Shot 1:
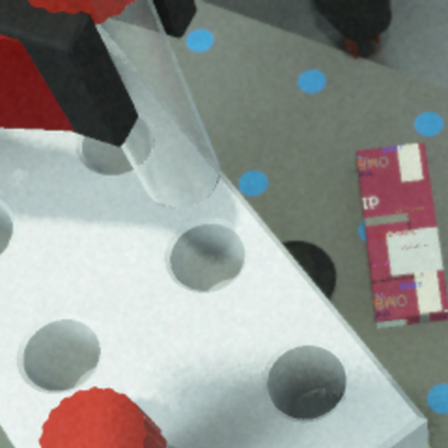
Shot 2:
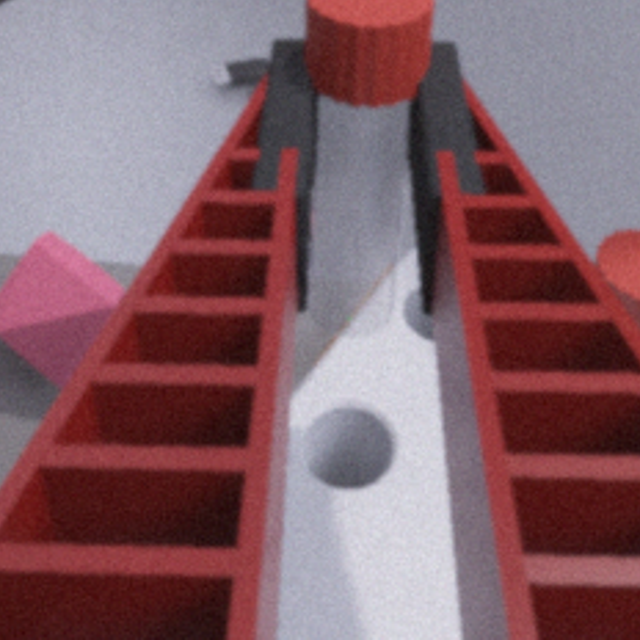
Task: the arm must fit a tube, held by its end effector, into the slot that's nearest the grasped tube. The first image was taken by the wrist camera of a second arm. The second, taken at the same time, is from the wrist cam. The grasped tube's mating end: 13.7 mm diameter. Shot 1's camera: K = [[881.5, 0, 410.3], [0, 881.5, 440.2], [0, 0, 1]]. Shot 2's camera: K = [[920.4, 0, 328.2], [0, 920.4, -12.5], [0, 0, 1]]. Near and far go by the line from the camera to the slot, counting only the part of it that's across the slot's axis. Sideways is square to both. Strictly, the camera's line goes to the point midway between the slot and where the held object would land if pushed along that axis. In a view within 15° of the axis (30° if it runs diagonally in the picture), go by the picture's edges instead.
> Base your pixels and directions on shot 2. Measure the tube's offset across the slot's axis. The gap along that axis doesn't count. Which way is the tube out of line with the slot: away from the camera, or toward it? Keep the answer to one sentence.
It is out of line away from the camera.
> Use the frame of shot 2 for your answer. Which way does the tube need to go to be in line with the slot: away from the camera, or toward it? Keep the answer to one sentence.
It needs to go toward the camera.
